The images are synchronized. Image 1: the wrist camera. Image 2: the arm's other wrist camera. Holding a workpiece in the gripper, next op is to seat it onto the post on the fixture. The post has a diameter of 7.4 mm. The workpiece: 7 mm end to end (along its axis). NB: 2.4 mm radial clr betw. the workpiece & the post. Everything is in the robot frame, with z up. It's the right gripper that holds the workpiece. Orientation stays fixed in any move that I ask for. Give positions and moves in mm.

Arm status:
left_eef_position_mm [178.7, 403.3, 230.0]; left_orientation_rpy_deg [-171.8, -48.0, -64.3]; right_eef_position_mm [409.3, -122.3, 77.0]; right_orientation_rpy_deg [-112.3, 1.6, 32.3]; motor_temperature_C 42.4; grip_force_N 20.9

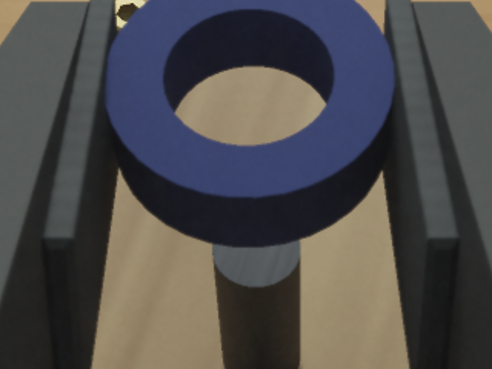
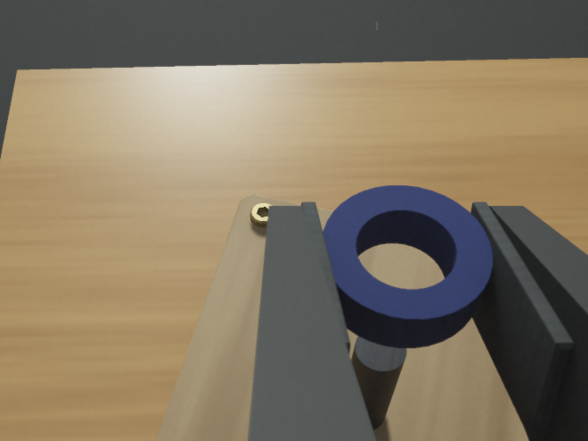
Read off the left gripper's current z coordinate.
230.0
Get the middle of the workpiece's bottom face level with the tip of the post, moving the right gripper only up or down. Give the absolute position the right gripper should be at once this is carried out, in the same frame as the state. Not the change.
[409.3, -122.3, 61.7]
